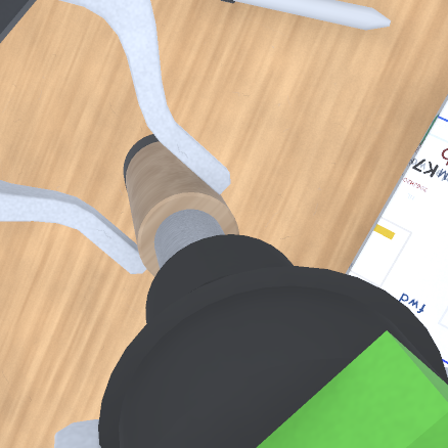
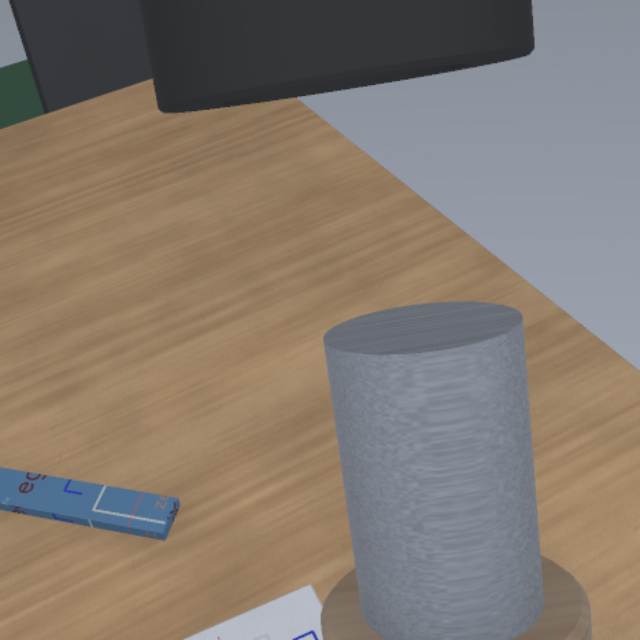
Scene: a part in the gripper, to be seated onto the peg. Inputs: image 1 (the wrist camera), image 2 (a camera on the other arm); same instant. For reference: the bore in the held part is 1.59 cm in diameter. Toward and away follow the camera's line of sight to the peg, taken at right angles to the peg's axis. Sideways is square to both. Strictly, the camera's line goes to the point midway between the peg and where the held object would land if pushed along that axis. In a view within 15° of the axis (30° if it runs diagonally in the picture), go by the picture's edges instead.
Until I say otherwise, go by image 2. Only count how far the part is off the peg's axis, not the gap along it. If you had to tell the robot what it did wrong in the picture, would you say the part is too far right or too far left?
I'd say it's too far left.
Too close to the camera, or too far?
Too close.
